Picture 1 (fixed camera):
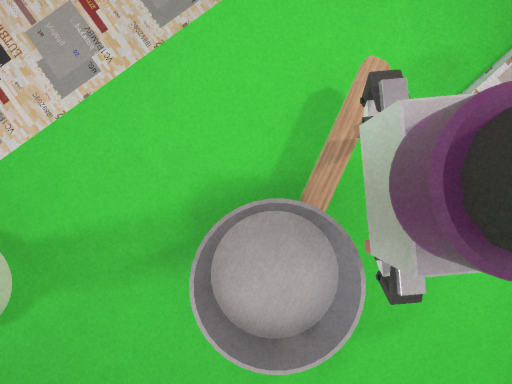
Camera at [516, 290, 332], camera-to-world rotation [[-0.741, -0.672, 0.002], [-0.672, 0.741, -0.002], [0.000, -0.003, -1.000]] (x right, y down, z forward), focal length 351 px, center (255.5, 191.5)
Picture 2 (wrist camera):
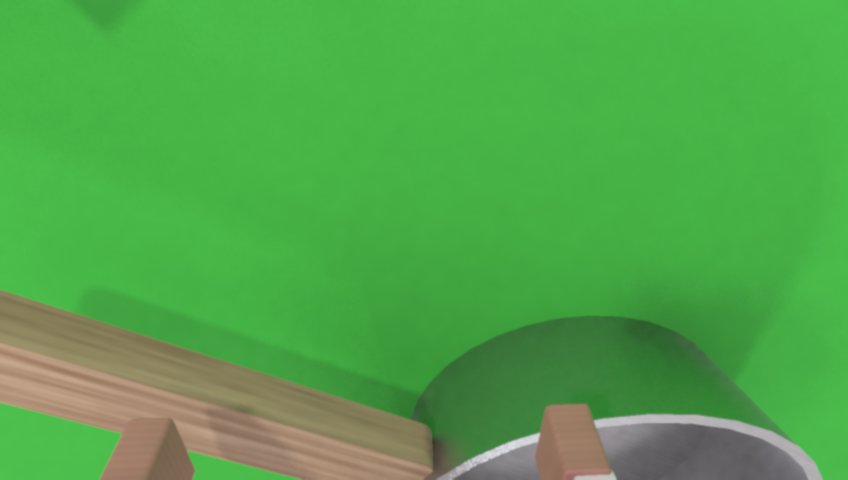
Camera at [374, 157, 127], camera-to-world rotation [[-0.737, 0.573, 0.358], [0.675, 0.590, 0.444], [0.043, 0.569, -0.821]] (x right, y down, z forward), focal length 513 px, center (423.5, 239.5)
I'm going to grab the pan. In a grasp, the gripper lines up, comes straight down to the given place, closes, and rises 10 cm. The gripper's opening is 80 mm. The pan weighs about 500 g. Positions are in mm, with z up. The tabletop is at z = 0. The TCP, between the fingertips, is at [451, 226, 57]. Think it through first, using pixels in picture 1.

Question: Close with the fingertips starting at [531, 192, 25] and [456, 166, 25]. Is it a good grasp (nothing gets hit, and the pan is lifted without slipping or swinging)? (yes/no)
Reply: Open fingertips: [318, 98] and [403, 134]
Their height above the table: 25 mm
Way in: clear.
The fingers overlap it by 17 mm from their tips.
Width at the pads: 22 mm
Once gripped, the pads press on it head-on.
Weight: about 500 g
Center of mass: [280, 267], 149 mm horizontally from the middle of where it's gripped
That's more twist than the pads can resist.
Answer: no
